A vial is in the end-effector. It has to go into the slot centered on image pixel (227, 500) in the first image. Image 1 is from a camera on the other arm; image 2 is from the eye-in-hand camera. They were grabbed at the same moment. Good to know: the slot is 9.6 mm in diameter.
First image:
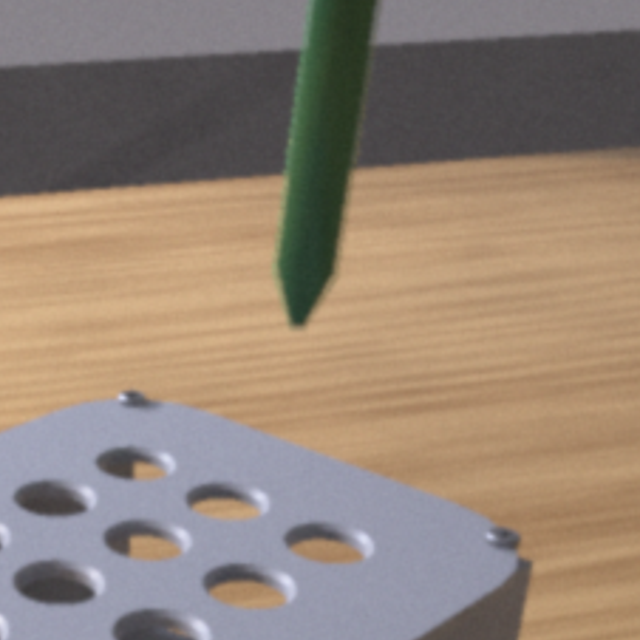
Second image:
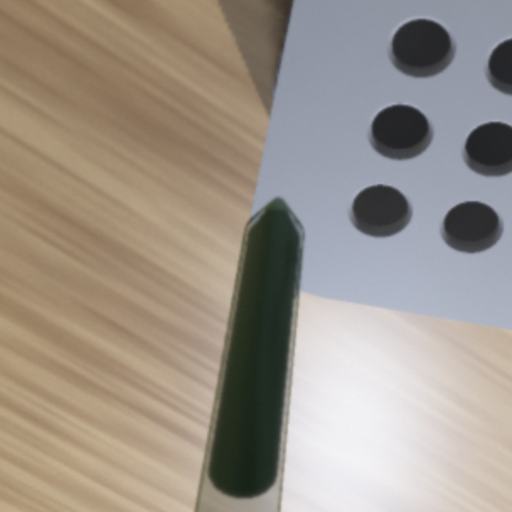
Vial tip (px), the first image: (296,328)
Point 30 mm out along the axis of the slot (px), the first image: (246,282)
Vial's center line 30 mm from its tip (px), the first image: (329,106)
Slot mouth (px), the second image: (400,131)
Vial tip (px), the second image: (278,203)
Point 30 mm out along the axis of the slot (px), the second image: (403,253)
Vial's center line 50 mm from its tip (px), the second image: (241,482)
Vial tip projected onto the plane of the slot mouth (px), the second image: (288,134)
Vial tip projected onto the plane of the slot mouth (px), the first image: (283,452)

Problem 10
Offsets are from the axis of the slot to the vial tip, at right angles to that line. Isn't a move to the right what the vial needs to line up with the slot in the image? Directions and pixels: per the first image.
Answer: No

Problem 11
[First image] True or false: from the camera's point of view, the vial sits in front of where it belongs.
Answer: False

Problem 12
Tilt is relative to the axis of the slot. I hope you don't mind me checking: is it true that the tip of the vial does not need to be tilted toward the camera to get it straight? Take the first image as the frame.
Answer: No

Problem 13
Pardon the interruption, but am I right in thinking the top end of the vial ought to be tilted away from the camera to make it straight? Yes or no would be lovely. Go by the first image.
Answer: Yes

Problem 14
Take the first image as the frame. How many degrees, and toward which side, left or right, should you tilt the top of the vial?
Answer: 2 degrees, left

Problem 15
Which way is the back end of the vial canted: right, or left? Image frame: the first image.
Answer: It's canted right.

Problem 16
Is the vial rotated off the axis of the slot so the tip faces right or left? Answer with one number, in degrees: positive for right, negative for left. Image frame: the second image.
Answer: -1
